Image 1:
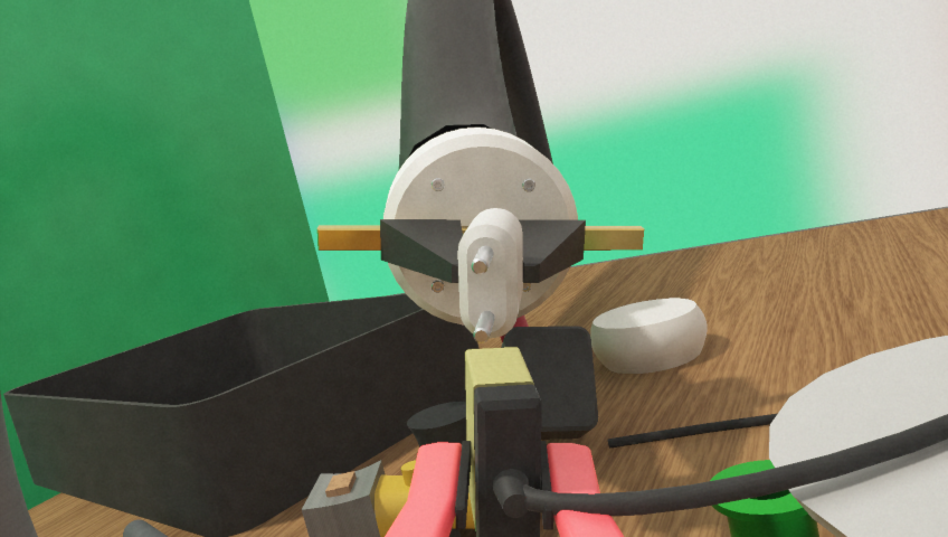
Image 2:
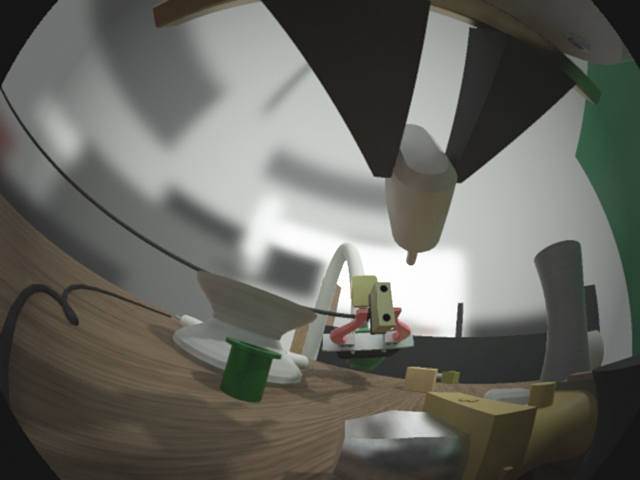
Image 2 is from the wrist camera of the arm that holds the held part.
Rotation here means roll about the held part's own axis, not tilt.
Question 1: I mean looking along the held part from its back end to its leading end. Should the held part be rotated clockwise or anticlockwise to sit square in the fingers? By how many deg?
Anticlockwise, 2 deg

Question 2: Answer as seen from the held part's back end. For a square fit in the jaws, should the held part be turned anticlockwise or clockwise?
Anticlockwise

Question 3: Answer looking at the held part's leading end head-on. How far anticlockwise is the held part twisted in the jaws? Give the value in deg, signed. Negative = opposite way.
+2

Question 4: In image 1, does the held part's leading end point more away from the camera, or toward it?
Toward
